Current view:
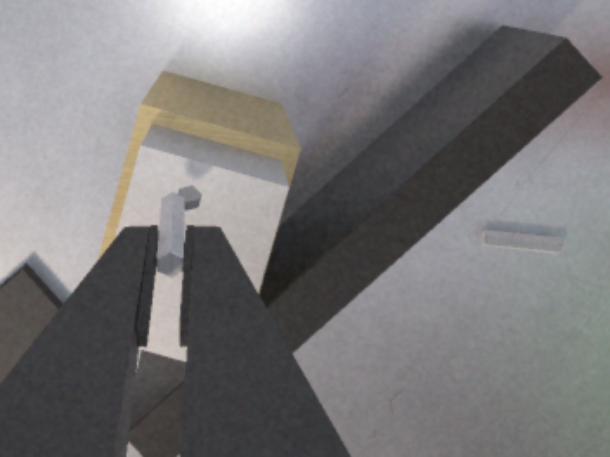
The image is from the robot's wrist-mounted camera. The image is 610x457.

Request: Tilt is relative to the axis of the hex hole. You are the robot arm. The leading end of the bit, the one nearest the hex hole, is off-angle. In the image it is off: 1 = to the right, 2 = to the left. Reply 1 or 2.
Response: 2

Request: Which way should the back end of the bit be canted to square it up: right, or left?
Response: It should be canted left.

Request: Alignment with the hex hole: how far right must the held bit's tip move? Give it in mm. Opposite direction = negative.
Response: +3.7

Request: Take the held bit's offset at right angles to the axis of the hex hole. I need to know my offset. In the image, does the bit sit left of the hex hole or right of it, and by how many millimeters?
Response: Left of it, 3.7 mm

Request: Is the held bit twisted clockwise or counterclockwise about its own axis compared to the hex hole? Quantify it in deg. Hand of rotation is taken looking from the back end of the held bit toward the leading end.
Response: Counterclockwise, 16 degrees

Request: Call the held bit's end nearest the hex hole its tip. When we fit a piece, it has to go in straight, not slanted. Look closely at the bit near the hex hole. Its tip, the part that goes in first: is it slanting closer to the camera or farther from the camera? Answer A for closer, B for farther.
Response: A

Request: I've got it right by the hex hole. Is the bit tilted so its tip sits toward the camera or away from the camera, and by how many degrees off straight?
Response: Tip toward the camera, 8°
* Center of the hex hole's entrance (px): (188, 198)
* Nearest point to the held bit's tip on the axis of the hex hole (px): (187, 207)
